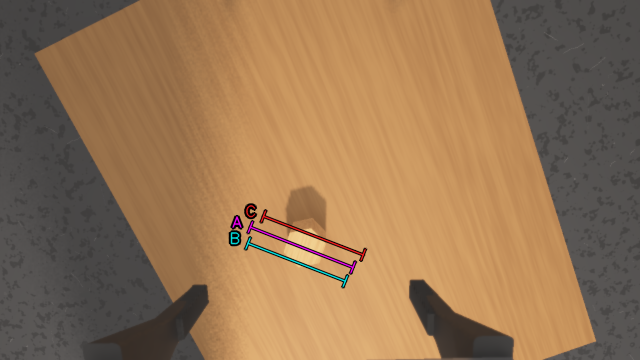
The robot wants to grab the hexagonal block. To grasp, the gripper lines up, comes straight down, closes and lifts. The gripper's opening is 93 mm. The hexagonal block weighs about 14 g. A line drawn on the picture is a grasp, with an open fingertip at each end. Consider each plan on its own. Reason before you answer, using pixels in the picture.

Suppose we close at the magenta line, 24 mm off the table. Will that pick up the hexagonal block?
Open fingertips: (250, 227) and (352, 267)
Way in: clear.
The fingers overlap it by 4 mm from their tips.
Width at the pads: 31 mm
Once gripped, the pads press on it head-on.
Weight: about 14 g
Center of mass: (305, 241), 2 mm horizontally from the middle of where it's gripped
The pads can hold that.
Answer: Yes

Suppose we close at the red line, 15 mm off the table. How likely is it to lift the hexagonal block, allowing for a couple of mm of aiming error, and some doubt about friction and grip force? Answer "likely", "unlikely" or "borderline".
Open fingertips: (263, 216) and (363, 254)
Way in: clear.
The fingers overlap it by 13 mm from their tips.
Width at the pads: 31 mm
Once gripped, the pads press on it head-on.
Weight: about 14 g
Center of mass: (305, 241), 8 mm horizontally from the middle of where it's gripped
The pads can hold that.
Answer: likely
